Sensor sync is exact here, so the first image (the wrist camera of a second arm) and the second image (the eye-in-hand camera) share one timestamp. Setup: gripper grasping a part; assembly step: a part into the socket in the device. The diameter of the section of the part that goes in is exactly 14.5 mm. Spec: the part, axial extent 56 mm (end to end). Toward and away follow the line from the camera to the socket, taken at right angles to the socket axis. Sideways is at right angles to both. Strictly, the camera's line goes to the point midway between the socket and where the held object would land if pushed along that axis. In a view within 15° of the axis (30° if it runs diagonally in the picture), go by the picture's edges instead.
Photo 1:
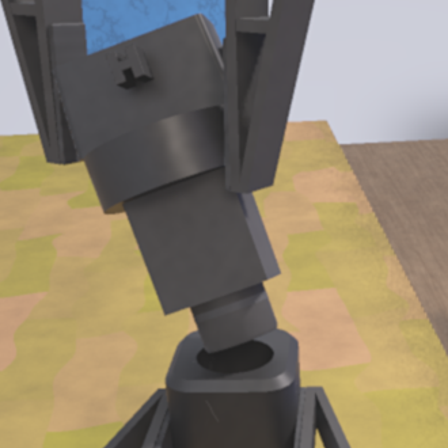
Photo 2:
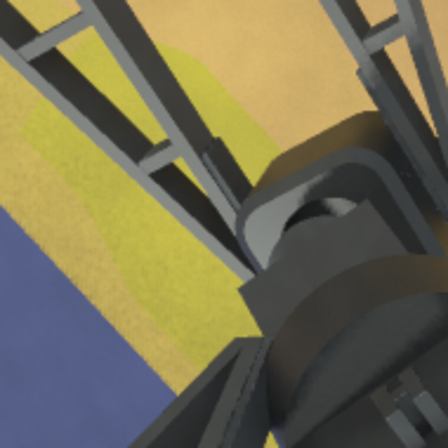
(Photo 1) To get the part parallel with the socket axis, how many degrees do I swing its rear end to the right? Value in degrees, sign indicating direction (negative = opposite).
16
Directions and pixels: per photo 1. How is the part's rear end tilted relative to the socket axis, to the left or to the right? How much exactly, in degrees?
16 degrees left
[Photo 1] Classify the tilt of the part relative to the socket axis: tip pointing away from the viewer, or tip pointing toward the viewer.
toward
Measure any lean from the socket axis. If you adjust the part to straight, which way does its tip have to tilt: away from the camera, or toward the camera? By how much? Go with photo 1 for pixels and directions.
Away from the camera, 22 degrees
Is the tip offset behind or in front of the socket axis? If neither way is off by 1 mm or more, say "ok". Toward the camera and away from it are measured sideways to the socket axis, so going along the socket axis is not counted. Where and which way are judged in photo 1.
ok
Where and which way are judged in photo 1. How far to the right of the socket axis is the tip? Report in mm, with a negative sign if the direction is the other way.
1.7
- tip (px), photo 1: (243,340)
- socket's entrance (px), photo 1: (235,355)
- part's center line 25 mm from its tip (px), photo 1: (195,212)
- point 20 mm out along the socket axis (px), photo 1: (227,256)
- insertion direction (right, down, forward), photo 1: [0.00, 0.88, 0.47]
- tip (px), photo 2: (319,262)
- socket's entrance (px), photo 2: (334,249)
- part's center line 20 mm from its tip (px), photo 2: (365,333)
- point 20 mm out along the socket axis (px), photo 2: (307,305)
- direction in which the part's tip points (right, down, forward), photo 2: [-0.44, -0.45, 0.78]
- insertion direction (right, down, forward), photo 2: [-0.01, -0.38, 0.93]
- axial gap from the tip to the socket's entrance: 3.2 mm
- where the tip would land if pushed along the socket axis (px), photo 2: (323,254)
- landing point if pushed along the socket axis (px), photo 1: (244,355)
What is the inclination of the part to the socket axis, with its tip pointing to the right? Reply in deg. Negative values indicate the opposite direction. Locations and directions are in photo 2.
-26
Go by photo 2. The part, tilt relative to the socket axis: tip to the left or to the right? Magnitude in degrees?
26 degrees left
